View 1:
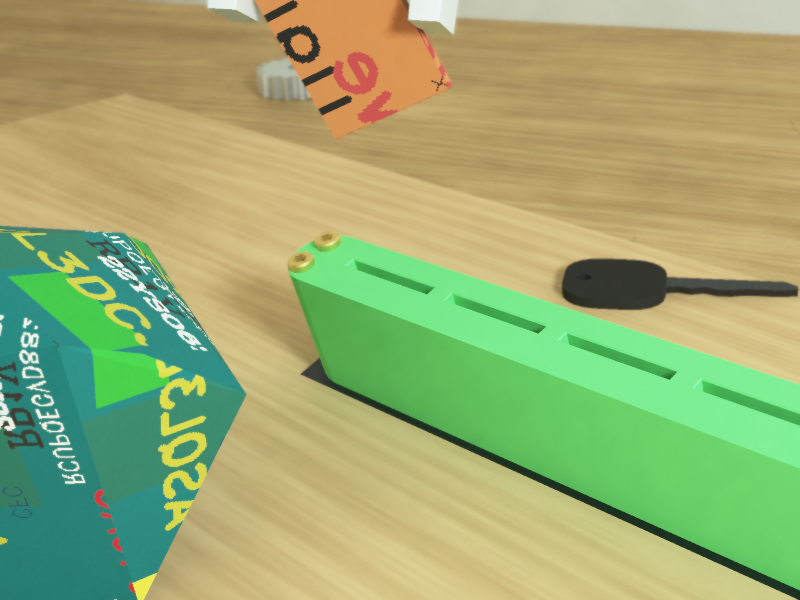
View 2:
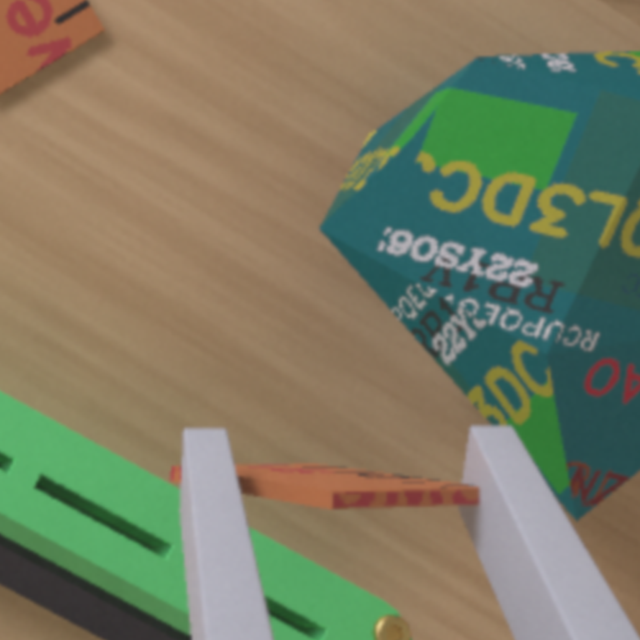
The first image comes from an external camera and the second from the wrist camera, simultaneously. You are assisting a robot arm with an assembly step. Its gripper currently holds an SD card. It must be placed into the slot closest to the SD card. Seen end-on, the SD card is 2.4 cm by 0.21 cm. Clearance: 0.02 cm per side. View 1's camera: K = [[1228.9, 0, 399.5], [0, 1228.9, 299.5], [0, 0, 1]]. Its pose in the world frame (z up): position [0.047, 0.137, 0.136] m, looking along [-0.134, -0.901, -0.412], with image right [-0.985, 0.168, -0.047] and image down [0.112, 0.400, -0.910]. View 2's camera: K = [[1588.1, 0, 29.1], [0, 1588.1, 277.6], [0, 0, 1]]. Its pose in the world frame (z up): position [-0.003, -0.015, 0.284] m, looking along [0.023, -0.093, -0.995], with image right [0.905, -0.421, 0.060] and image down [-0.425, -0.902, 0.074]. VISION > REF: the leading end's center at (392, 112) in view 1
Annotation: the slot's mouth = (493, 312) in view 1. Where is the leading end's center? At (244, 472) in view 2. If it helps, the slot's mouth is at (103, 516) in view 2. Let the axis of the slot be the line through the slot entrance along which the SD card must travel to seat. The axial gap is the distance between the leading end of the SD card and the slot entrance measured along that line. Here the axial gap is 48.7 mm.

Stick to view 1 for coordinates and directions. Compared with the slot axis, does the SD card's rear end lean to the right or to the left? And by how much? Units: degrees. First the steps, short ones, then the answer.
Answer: Leading end at (392, 112)
20 mm back along its center line: (335, 11)
If it were straight, that would be at (363, 7)
The difference has a component of 28.7 px to the left
At about 5.97 px/mm, that's 28.7 / 5.97 = 4.8 mm
Its rear end leans asin(4.8 / 20) = 14° that way, so its leading end points to the right
=> Left, 14°
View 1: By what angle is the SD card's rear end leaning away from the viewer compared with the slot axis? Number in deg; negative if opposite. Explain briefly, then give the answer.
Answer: If it were straight, the SD card would be seen about 64° from end-on
It's seen about 79° from end-on
Its rear end leans 79 - 64 = 15° away from the viewer, so its leading end points toward the viewer
=> 15
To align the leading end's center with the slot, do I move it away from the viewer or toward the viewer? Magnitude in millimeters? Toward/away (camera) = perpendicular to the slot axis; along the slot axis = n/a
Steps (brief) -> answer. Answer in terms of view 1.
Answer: View 1: leading end at (392, 112), slot at (493, 312)
View 2: leading end at (244, 472), slot at (103, 516)
Let g be the gap along the axis, d the offset away from view 1's camera, and s the offset to the right in view 1
s ≈ -8.6 mm
In view 1 it looks 38.0 mm out along the axis: 0.8 g + 0.6 d + 0.01 s = 38.0
In view 2 it looks -3.9 mm across the axis (down is positive): 0.96 d + 0.27 s = -3.9
Solving: g = 48.8 mm, d = -1.6 mm
=> Away, 1.6 mm
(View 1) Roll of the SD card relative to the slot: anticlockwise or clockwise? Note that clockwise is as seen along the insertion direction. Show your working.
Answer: Across its leading end, its midline runs from (337, 137) to (450, 86)
Matched to the slot, that would run from (354, 122) to (434, 102)
So it's rolled about 28° anticlockwise
=> Anticlockwise
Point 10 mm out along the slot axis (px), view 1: (483, 271)
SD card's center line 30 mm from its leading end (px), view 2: (400, 496)
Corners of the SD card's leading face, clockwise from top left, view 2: (170, 465), (315, 463), (315, 479), (169, 481)
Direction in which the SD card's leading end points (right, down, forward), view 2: [-0.49, 0.01, 0.87]
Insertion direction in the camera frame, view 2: [-0.19, 0.17, 0.97]
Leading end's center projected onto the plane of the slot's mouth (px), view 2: (147, 487)
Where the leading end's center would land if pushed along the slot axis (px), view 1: (452, 328)
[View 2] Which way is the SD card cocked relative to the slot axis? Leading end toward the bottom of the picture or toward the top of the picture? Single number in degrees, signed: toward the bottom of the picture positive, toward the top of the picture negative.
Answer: -8
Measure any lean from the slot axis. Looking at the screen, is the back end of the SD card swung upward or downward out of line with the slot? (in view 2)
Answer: downward
